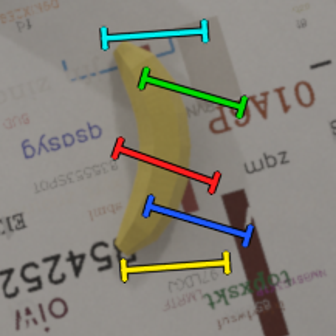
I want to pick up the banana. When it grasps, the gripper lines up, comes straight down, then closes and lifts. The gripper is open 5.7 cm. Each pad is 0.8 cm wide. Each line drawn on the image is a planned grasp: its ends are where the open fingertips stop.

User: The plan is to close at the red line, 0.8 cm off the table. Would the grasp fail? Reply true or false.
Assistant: false
